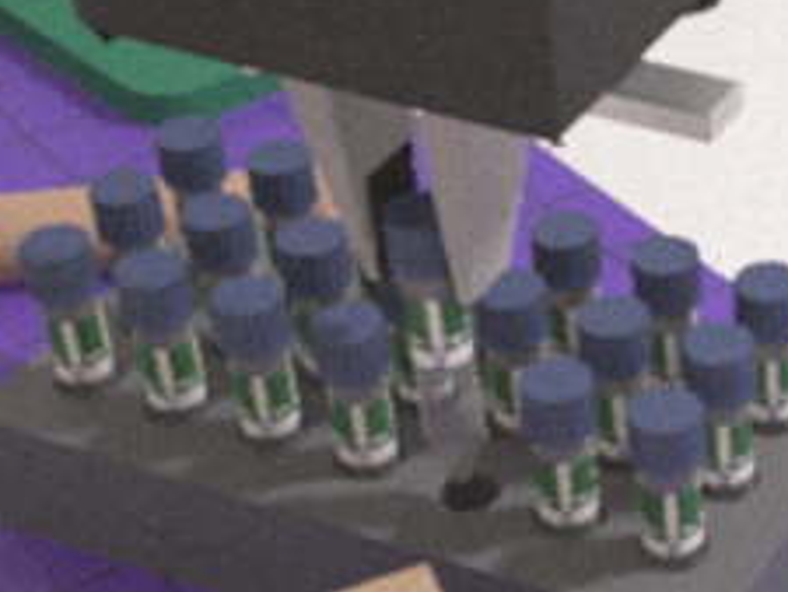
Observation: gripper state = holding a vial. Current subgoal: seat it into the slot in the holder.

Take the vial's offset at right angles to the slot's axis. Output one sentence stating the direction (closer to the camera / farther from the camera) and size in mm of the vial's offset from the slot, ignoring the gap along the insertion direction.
The vial is 4.2 mm closer to the camera.
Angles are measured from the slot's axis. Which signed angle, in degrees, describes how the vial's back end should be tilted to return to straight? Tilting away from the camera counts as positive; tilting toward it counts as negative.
-2°
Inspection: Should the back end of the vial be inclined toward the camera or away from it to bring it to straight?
The back end should be inclined 2° toward the camera.
